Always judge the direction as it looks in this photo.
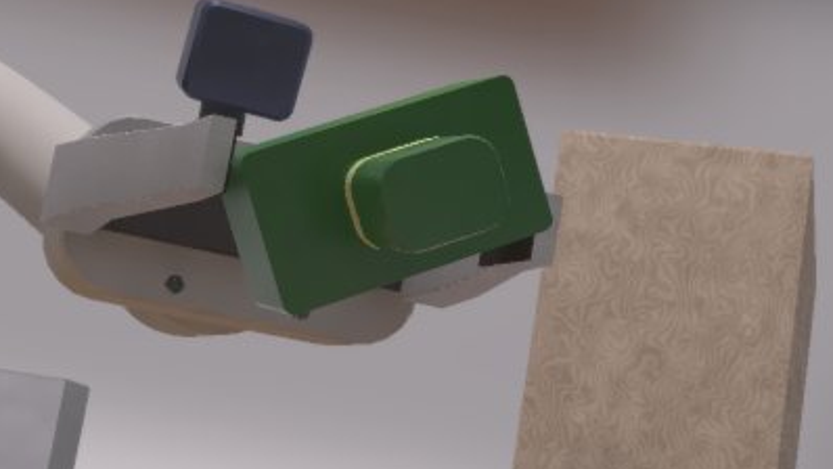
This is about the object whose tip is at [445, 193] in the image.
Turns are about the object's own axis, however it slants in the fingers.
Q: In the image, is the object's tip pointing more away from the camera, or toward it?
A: Toward

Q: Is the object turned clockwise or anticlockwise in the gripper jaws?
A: Anticlockwise

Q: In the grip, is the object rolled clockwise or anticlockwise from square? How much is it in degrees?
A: Anticlockwise, 29°
